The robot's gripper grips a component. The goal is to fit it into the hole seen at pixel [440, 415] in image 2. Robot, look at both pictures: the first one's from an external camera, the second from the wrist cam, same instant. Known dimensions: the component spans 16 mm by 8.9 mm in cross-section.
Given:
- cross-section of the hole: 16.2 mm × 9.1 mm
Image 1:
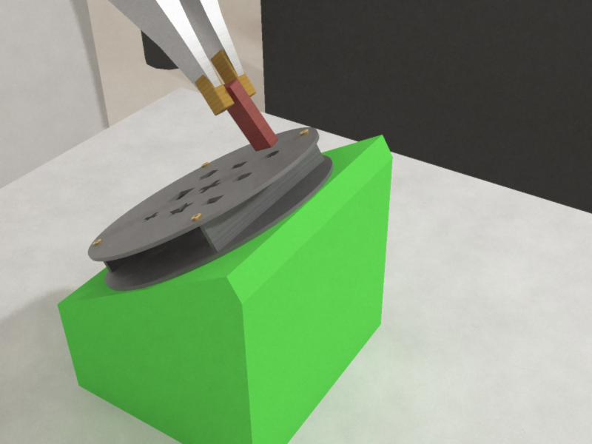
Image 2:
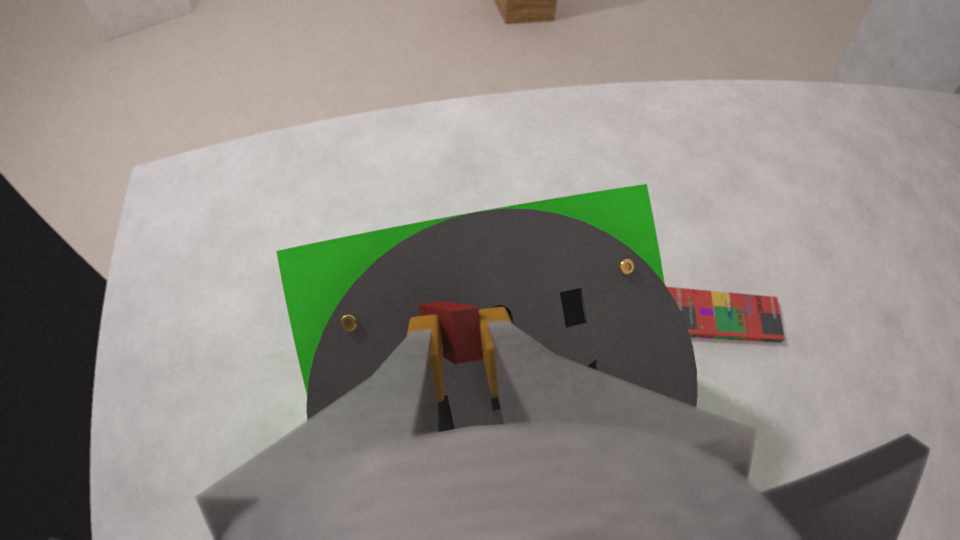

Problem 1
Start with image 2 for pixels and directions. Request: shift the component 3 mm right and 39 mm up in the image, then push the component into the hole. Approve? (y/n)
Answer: No. That move goes the wrong way. Tilt the component's back end 10° left and 2° down in the image, pivoting on its tip. Roll it 4° counterclockwise, as seen from its back end. Shift the component 3 mm right and 39 mm down in the image. Then slide it straight in.
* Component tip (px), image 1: (267, 145)
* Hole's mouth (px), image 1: (237, 165)
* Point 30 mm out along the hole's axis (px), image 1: (217, 127)
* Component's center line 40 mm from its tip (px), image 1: (233, 96)
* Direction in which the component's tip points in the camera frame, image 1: [0.53, 0.75, 0.39]
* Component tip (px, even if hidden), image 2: (432, 323)
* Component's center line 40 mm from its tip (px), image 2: (459, 332)
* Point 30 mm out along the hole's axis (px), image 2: (445, 440)
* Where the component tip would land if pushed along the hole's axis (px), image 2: (431, 321)
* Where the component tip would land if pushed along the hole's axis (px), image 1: (272, 156)
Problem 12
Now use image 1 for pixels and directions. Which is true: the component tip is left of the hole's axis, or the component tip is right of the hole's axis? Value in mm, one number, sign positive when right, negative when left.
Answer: 24
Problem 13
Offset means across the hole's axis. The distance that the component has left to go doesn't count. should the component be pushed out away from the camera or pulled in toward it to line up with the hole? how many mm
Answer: pushed out away from the camera, 31 mm
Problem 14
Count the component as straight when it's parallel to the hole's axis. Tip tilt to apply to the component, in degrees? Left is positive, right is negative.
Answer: +7°
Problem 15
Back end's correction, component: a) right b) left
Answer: a
